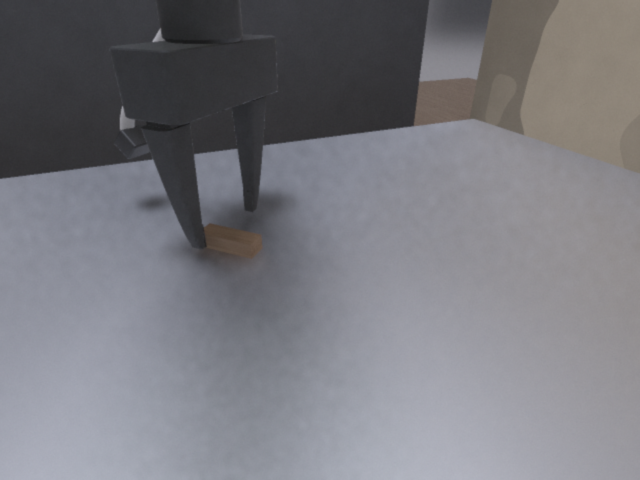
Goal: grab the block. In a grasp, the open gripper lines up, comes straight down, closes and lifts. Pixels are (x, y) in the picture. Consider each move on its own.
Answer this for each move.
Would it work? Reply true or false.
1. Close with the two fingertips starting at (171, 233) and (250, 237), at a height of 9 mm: false
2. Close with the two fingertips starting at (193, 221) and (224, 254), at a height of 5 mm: false
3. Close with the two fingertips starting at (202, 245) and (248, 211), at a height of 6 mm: true
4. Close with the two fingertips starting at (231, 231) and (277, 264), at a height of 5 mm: false
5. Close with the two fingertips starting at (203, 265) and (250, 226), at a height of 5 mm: true
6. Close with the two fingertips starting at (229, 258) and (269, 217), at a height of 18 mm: false
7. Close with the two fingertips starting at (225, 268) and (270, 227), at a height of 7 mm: true
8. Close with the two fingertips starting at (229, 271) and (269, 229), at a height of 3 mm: true
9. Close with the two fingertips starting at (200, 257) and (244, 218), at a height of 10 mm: true
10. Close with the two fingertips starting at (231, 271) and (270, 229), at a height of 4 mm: true
